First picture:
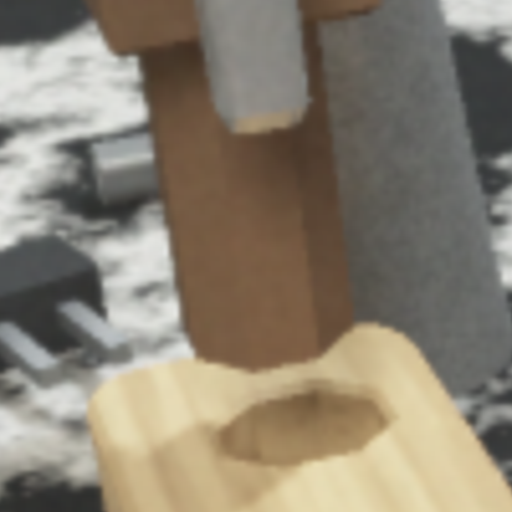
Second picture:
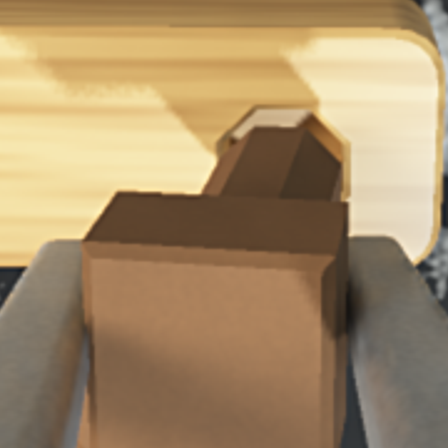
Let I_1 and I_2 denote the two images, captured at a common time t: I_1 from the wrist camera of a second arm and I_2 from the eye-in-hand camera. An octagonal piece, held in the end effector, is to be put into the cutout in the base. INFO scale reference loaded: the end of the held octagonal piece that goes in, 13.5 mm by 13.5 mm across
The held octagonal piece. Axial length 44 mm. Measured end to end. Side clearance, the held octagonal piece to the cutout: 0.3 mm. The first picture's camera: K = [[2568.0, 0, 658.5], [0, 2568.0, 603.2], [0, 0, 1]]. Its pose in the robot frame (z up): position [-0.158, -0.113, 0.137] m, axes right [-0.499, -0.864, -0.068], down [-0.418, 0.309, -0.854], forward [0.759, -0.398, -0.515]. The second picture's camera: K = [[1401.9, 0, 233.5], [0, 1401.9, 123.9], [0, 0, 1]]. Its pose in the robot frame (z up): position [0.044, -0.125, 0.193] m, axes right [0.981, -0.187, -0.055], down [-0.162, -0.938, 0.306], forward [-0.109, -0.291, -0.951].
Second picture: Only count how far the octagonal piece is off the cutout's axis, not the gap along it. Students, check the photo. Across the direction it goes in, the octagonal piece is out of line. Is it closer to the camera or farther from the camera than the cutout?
Closer
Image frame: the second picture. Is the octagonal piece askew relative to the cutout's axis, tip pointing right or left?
Right
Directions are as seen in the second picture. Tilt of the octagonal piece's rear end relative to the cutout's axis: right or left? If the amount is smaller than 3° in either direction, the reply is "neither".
Left
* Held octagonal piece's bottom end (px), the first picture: (268, 326)
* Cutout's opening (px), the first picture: (301, 421)
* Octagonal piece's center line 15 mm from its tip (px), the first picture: (245, 165)
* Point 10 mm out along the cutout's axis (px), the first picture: (284, 315)
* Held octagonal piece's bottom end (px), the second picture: (280, 184)
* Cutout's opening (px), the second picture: (283, 169)
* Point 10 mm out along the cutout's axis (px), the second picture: (281, 200)
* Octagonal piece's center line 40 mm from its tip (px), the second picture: (214, 349)
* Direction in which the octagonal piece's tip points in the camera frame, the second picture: [0.17, -0.30, 0.94]
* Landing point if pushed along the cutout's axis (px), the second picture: (282, 157)
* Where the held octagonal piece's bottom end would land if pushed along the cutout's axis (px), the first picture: (284, 426)
